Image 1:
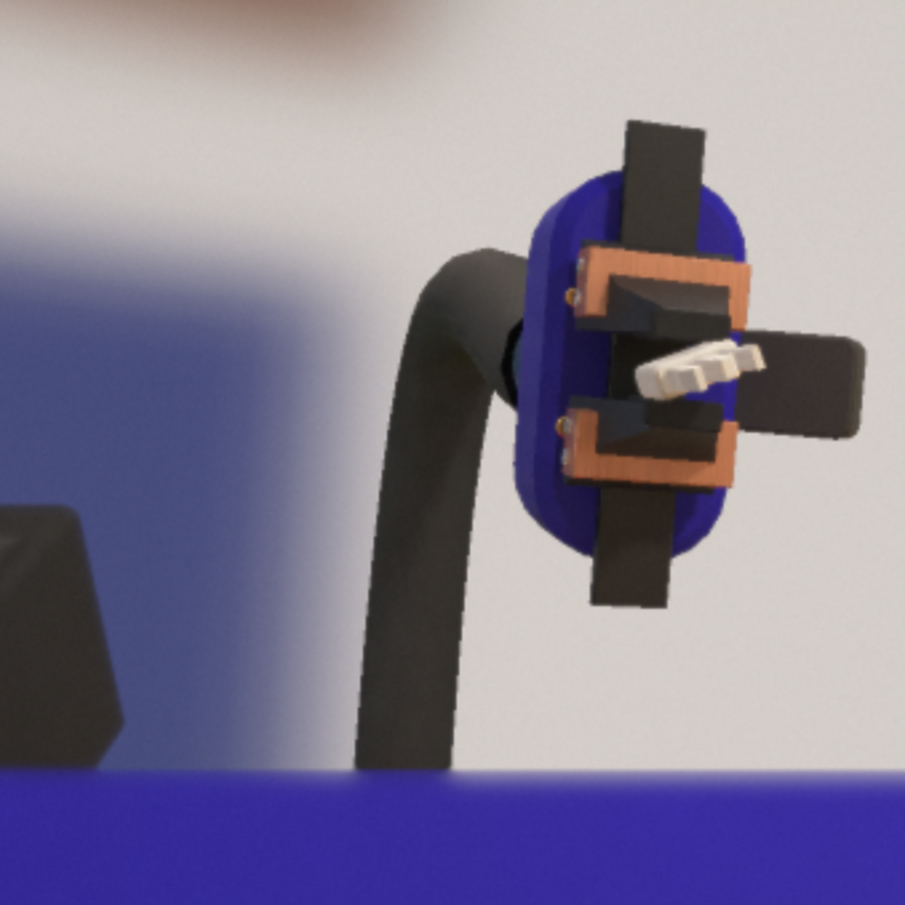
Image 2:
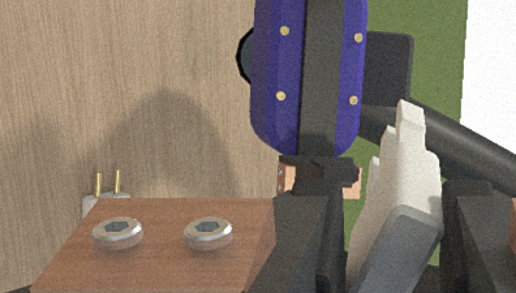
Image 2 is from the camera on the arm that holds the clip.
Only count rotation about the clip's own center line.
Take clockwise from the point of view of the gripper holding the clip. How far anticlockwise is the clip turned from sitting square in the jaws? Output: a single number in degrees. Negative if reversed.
-24.3
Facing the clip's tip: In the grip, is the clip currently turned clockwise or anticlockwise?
anticlockwise
